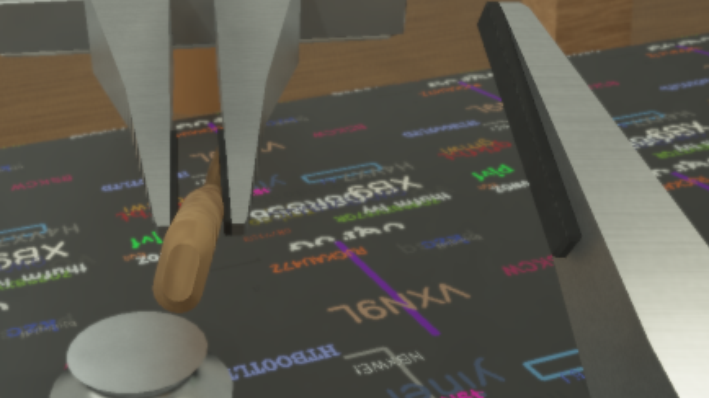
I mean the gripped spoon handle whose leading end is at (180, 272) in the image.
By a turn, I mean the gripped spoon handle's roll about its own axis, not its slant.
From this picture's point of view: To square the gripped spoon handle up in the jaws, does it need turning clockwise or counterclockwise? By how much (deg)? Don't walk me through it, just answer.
17° counterclockwise
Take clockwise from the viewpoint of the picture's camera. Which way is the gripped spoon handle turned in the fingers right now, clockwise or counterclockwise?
clockwise
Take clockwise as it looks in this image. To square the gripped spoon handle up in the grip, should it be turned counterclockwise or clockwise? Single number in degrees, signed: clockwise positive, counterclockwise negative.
-17
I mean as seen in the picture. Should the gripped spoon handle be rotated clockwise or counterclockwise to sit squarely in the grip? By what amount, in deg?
17° counterclockwise
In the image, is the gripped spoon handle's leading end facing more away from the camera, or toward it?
toward
